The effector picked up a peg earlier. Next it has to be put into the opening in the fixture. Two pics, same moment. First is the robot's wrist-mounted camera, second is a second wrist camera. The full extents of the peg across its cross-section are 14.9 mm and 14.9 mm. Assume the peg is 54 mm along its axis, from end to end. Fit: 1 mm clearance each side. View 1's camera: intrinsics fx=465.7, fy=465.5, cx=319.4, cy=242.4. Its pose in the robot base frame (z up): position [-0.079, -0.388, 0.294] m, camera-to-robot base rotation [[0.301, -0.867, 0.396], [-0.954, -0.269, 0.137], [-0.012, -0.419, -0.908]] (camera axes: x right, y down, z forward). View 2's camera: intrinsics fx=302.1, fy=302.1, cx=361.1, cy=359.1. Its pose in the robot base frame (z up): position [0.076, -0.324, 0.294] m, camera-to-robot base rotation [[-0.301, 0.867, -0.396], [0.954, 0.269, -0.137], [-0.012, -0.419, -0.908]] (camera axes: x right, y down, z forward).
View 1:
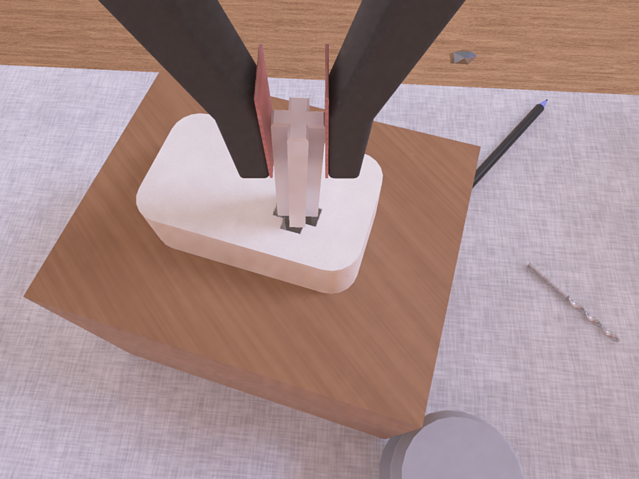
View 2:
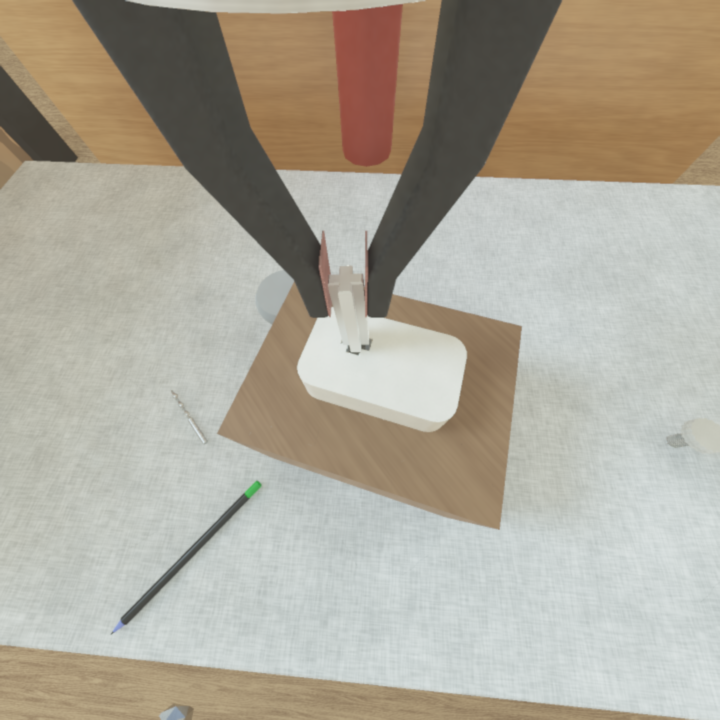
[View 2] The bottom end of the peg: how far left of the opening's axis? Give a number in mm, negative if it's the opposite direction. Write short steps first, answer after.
Bottom at [356, 341], opening at [356, 341]
Gap along the axis ≈ 0.6 mm
Pushed straight in, it lands at [356, 341]
Its miss has a component of 0.5 px left
Scale that way ≈ 1.72 px/mm
Offset = 0.5 / 1.72 = 0.3 mm
Answer: 0.3

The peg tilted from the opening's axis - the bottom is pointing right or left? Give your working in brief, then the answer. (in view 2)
Bottom at [356, 341]
50 mm back along its center line: [346, 284]
If it were straight, that would be at [353, 285]
The difference has a component of 6.8 px left
At about 2.33 px/mm, that's 6.8 / 2.33 = 2.9 mm
Its upper end leans asin(2.9 / 50) = 3° that way, so its bottom points right
Answer: right

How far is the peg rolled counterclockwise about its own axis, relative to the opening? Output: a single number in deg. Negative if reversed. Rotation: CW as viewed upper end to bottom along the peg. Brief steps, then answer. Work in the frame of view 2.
Across its bottom, its midline runs from [344, 341] to [368, 340]
Matched to the opening, that would run from [345, 338] to [367, 343]
So it's rolled about 17° counterclockwise
Answer: 17

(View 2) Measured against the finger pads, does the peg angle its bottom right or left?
right

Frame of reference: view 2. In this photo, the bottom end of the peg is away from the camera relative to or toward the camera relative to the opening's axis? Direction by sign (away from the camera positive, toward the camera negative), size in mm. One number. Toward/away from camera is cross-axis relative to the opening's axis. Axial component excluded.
-0.3

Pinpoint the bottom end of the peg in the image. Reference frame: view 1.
[297, 210]

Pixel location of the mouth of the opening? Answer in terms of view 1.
[297, 211]

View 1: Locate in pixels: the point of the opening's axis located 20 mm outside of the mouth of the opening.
[293, 183]

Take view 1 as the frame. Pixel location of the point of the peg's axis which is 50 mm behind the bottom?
[298, 126]

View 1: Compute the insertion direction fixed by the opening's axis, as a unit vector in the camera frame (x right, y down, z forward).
[0.01, 0.42, 0.91]

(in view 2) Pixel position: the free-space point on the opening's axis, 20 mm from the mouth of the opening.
[355, 322]

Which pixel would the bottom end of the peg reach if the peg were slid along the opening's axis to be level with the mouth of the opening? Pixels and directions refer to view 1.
[298, 211]

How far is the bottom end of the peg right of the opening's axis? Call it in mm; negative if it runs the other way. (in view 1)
0.3
